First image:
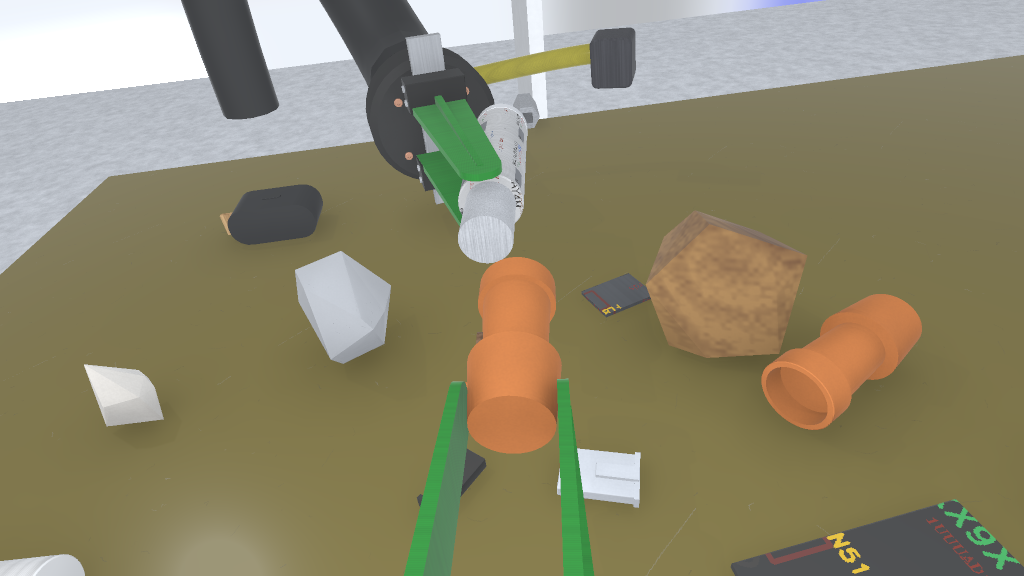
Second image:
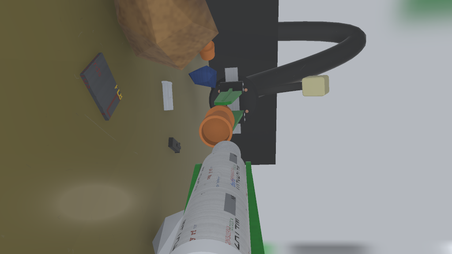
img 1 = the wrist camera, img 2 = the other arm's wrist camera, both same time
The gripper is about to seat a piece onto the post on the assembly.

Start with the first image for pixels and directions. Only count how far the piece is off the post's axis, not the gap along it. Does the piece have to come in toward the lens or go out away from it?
in
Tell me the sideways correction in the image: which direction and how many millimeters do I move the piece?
Left, 14.9 mm
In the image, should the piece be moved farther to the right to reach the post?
No
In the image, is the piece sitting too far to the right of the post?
Yes
